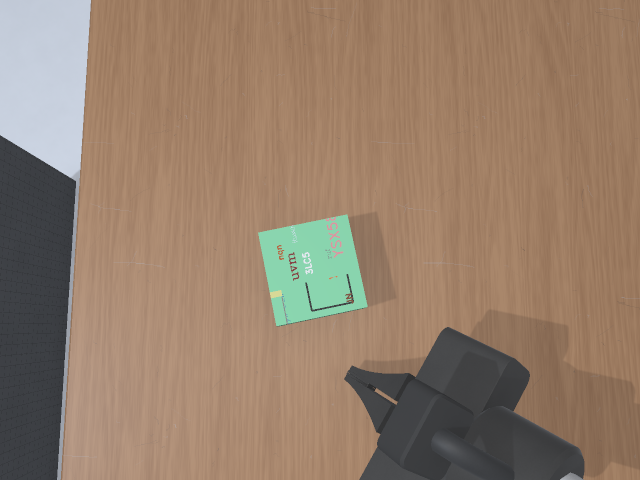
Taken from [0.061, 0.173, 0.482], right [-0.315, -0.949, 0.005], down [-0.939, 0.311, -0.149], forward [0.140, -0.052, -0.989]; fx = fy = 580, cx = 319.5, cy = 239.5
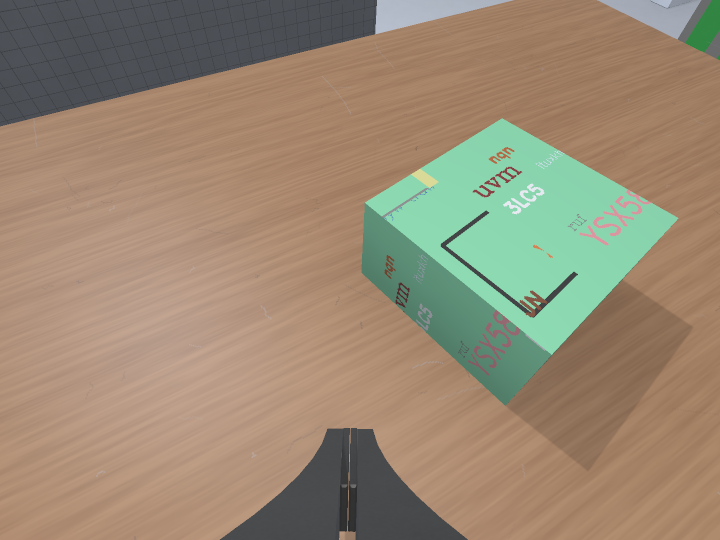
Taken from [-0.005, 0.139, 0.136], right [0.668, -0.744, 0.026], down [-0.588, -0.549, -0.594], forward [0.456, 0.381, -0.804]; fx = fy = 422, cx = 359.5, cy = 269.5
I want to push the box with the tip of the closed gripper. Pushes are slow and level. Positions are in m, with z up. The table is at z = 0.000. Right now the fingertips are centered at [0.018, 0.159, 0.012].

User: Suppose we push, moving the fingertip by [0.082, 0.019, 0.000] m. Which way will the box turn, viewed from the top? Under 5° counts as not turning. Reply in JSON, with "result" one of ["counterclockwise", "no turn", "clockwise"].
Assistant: {"result": "clockwise"}

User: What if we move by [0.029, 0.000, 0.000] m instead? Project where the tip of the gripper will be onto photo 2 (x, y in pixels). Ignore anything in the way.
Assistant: [413, 374]

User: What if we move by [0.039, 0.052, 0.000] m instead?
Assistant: [317, 265]
